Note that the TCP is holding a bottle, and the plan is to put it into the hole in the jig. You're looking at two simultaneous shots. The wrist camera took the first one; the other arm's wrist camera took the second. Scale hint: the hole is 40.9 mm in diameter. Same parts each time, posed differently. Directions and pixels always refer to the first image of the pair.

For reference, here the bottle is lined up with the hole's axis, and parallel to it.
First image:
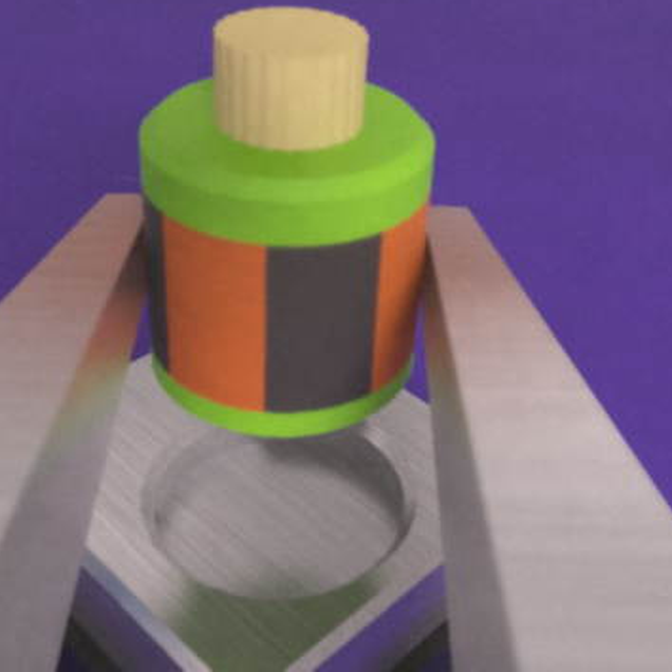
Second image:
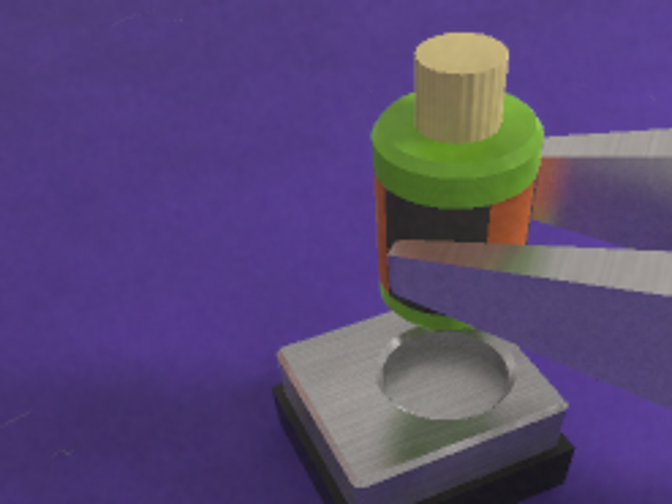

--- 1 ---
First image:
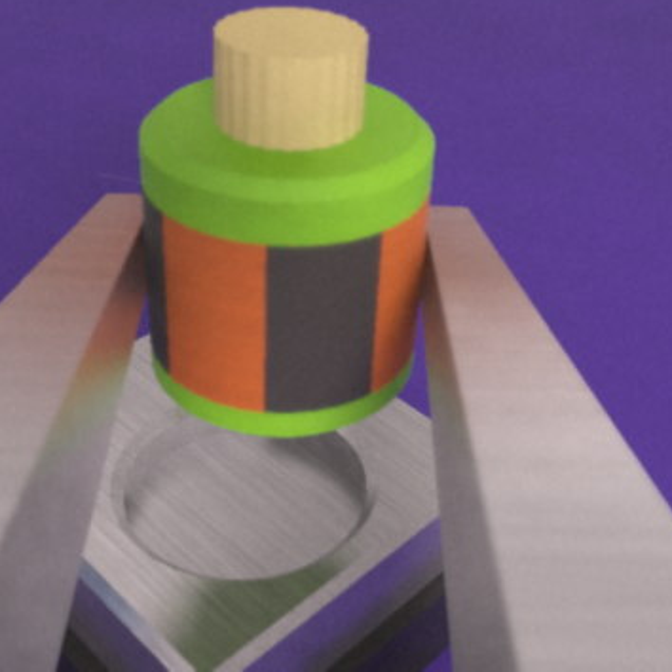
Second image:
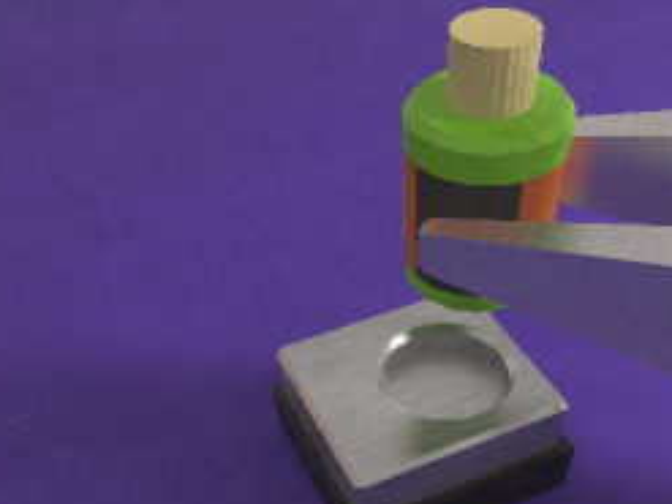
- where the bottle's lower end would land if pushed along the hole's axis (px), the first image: (281, 498)

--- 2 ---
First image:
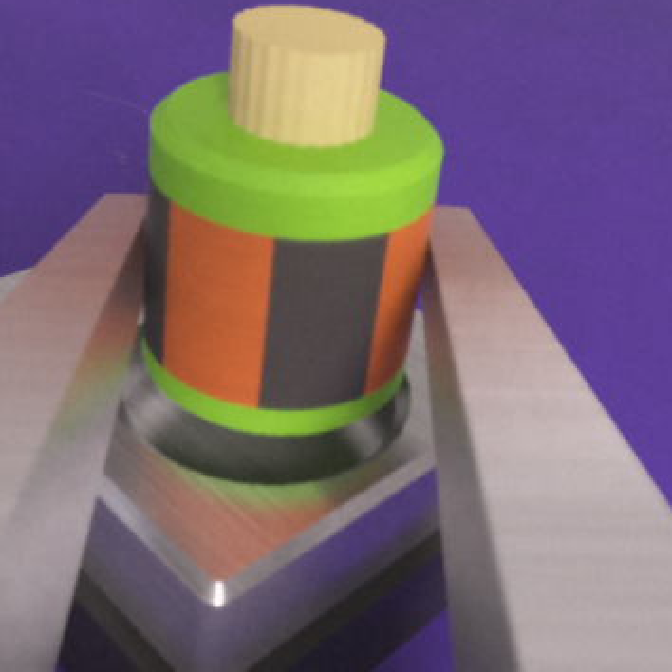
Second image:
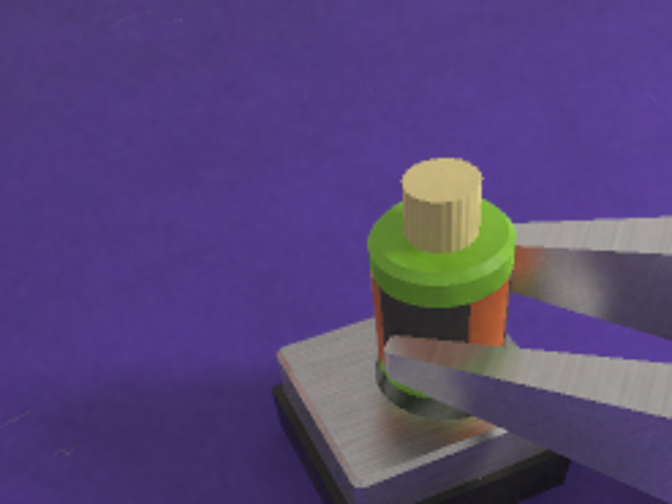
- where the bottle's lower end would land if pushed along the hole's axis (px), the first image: (273, 370)

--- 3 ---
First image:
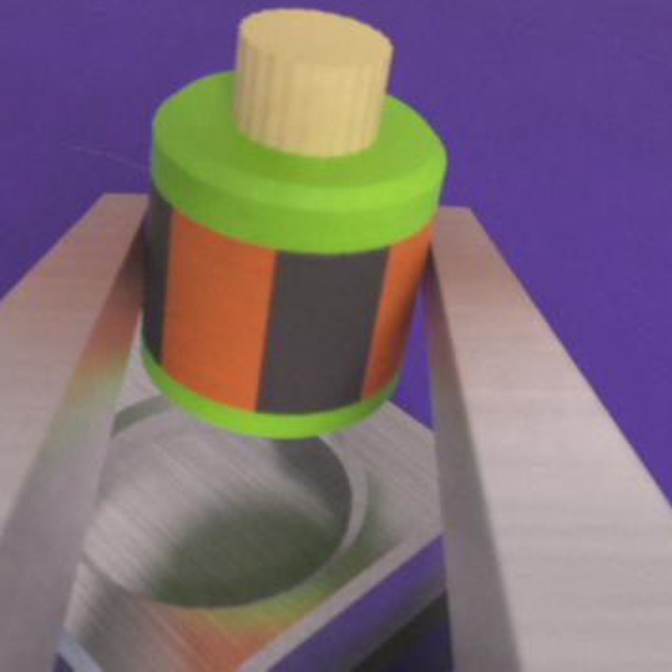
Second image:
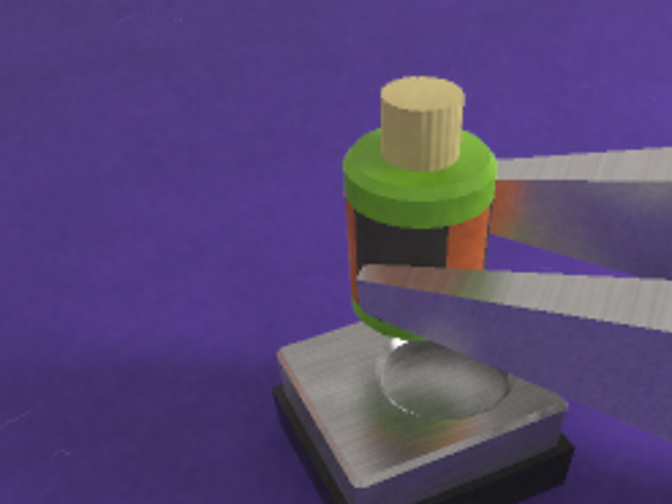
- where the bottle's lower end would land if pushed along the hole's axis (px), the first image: (266, 431)

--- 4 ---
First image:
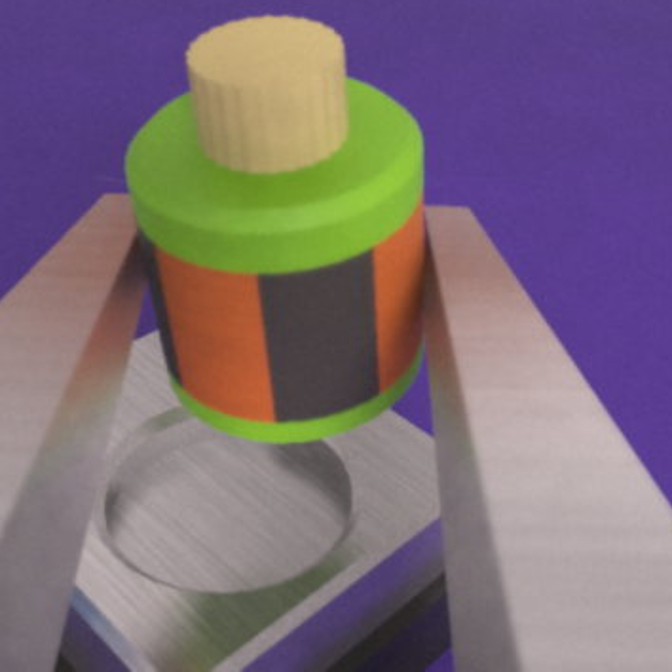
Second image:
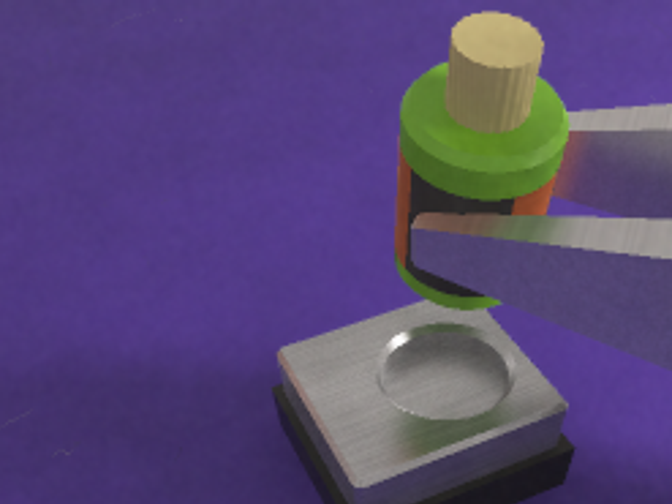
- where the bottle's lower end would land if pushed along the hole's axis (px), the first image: (293, 488)
